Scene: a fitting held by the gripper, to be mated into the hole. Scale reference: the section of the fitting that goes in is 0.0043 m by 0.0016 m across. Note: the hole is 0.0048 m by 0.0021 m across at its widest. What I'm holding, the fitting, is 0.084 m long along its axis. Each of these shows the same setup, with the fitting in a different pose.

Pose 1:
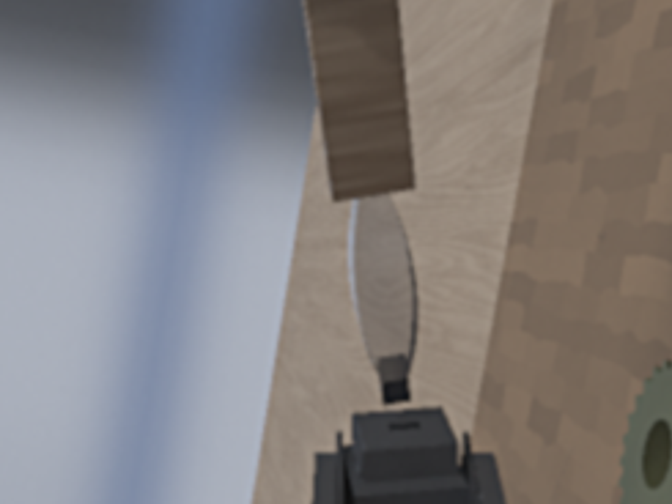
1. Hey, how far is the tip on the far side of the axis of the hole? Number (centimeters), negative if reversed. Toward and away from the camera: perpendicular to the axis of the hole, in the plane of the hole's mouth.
-0.03
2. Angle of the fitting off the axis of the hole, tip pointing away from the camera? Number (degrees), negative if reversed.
9
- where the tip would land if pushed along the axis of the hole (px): [396, 426]
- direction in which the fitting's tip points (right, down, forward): [0.12, 0.81, 0.58]

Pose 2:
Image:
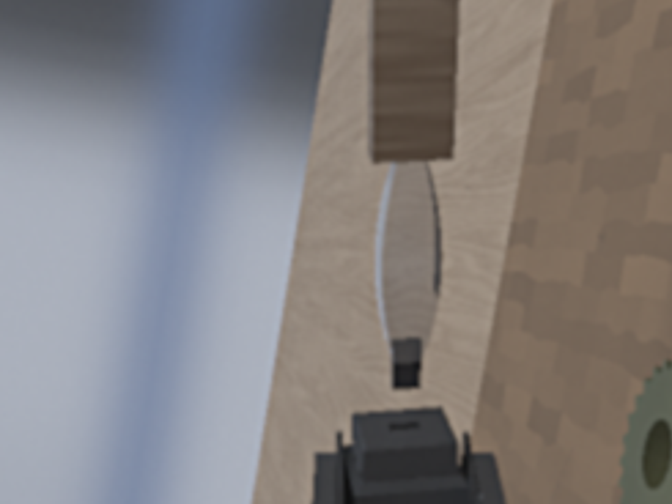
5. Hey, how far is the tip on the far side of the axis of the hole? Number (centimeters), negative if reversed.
0.01
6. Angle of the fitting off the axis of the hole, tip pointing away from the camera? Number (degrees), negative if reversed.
0
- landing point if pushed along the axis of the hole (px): [405, 425]
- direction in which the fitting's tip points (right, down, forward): [0.01, 0.89, 0.45]

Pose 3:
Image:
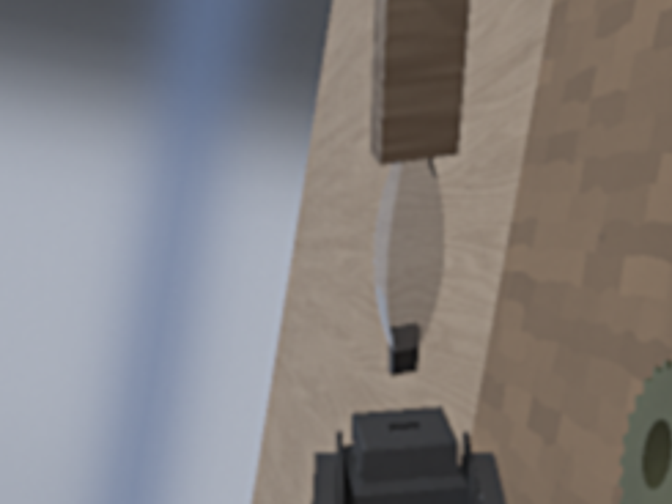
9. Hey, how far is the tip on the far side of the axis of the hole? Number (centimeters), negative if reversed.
0.18
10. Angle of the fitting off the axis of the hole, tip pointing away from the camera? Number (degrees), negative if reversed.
8
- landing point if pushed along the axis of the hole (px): [402, 420]
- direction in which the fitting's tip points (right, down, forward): [-0.01, 0.82, 0.58]

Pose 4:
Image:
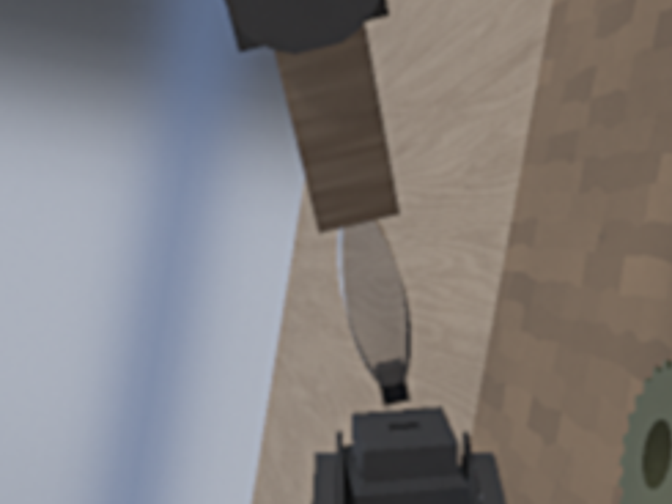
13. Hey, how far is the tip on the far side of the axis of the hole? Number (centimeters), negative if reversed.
0.32
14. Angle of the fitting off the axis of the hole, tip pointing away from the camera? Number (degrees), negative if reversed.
17
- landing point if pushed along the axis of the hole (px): [396, 415]
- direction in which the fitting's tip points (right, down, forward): [0.18, 0.71, 0.68]
